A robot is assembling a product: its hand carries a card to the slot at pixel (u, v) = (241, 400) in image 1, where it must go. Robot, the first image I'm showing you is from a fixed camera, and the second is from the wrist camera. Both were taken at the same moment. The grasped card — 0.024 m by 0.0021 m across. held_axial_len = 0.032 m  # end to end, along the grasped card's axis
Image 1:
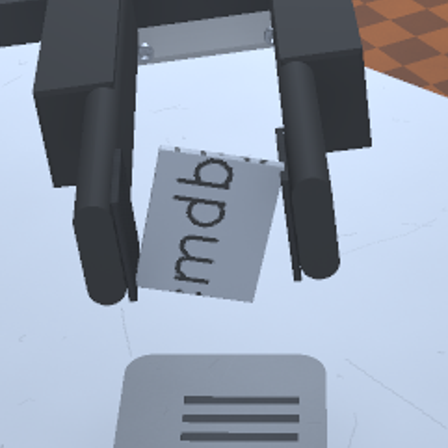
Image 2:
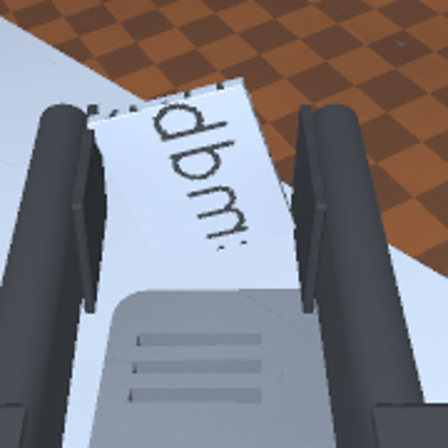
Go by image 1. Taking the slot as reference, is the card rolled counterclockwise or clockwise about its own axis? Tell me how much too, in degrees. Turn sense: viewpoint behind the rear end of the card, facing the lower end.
Counterclockwise, 3.7 degrees

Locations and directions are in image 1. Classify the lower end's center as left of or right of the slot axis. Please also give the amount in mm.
Left, 9 mm

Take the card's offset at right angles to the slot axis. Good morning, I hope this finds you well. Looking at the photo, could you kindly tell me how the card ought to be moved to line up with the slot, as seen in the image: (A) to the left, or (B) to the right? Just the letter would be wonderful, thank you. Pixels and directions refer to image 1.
B

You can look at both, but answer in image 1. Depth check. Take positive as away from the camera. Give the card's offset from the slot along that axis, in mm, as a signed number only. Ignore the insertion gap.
-6

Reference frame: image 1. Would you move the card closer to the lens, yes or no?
No

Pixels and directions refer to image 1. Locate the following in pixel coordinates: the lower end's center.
(193, 292)

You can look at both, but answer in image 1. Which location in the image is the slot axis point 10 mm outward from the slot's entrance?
(240, 363)

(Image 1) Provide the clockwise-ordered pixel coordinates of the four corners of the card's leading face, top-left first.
(134, 281), (252, 297), (252, 303), (134, 287)

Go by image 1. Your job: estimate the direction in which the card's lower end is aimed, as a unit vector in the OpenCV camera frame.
[-0.16, 0.83, 0.54]

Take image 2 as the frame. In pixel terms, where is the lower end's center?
(227, 243)

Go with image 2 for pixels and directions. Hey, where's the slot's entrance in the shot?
(194, 395)

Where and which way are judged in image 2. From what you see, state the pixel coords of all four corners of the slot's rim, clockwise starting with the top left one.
(129, 388), (261, 388), (261, 402), (127, 402)

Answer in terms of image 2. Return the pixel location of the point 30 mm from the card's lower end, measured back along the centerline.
(168, 110)

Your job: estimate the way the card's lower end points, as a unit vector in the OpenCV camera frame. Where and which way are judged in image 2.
[0.31, 0.78, 0.55]

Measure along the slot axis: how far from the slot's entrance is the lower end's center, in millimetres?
33 mm

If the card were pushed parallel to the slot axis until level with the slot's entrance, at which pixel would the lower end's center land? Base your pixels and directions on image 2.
(241, 362)

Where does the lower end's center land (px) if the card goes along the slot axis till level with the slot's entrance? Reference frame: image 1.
(200, 420)

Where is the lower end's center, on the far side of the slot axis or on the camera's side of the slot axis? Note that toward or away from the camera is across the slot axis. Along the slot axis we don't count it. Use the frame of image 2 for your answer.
Far side
